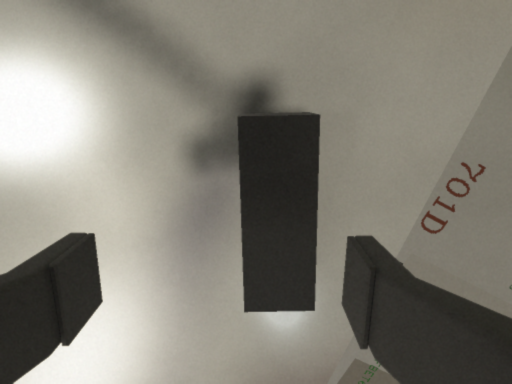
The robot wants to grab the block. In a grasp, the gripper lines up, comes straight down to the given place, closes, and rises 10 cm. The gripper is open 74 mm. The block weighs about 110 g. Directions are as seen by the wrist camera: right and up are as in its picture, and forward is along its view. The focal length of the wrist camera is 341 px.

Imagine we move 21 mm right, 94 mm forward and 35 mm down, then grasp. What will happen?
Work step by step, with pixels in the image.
Open fingertips: [210, 292] and [338, 293]
Their height above the table: 15 mm
Way in: clear.
The fingers overlap it by 19 mm from their tips.
Width at the pads: 36 mm
Once gripped, the pads press on it head-on.
Weight: about 110 g
Center of mass: [277, 210], 47 mm horizontally from the middle of where it's gripped
The pads can hold that.
Answer: It's held firmly, and lifts cleanly.

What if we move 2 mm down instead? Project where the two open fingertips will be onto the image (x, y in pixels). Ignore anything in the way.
[99, 273] and [343, 275]

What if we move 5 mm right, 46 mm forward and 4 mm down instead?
[159, 252] and [328, 254]

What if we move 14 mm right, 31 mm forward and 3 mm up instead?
[170, 241] and [358, 243]

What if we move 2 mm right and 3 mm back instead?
[103, 270] and [354, 272]

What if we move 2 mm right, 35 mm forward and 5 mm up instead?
[144, 236] and [326, 238]
